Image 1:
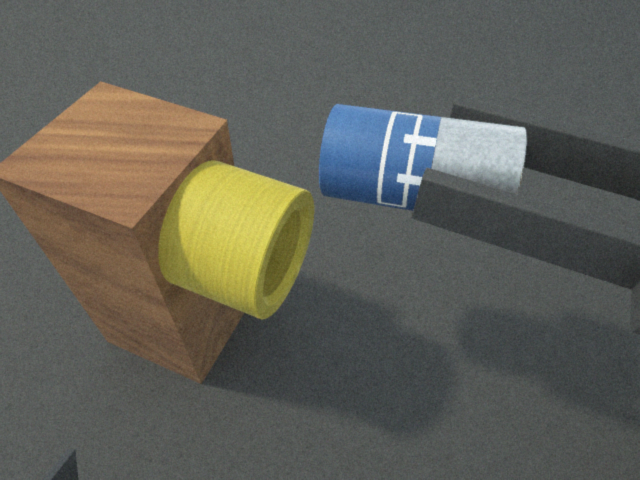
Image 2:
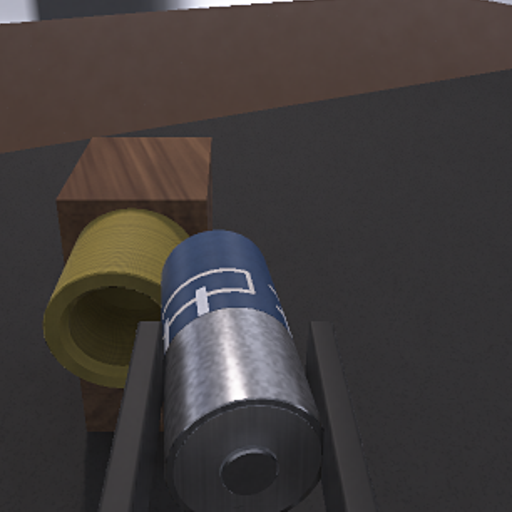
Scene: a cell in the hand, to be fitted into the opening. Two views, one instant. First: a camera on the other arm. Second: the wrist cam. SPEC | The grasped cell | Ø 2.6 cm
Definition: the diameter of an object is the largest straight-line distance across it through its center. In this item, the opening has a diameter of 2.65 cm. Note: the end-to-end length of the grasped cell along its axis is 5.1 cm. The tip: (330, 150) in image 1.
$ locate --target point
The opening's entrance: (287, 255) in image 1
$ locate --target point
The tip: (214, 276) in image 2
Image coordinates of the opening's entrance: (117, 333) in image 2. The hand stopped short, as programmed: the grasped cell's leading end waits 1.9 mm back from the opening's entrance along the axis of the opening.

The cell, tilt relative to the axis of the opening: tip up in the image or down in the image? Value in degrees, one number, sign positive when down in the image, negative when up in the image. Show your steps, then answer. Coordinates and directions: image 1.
Tip at (330, 150)
50 mm back along its center line: (513, 177)
If it were straight, that would be at (507, 204)
The difference has a component of 28.5 px up in the image
At about 3.86 px/mm, that's 28.5 / 3.86 = 7.4 mm
Its rear end leans asin(7.4 / 50) = 9° that way, so its tip points down in the image
=> 9
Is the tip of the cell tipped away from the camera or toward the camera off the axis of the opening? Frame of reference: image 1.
toward
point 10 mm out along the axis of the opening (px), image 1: (319, 267)
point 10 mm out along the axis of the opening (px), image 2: (109, 364)
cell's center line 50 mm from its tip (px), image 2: (248, 466)
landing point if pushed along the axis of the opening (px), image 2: (214, 271)
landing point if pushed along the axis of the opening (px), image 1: (324, 149)
